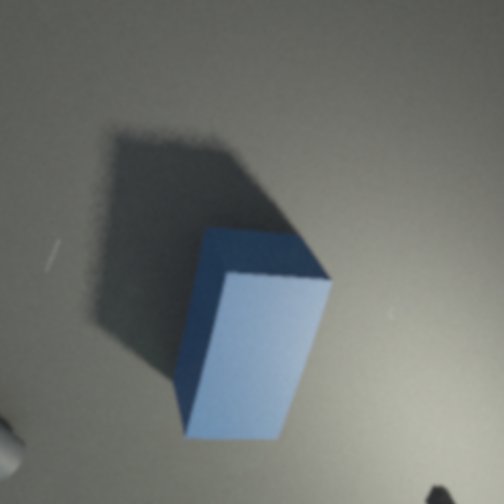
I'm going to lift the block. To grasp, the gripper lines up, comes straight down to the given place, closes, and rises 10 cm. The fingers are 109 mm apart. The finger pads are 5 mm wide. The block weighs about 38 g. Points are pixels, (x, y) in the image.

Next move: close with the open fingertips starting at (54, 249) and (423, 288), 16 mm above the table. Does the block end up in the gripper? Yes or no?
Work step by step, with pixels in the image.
Way in: clear.
The fingers overlap it by 10 mm from their tips.
Width at the pads: 29 mm
Once gripped, the pads press on it about 5° from head-on.
Weight: about 38 g
Center of mass: (244, 337), 24 mm horizontally from the middle of where it's gripped
The pads can hold that.
Answer: Yes
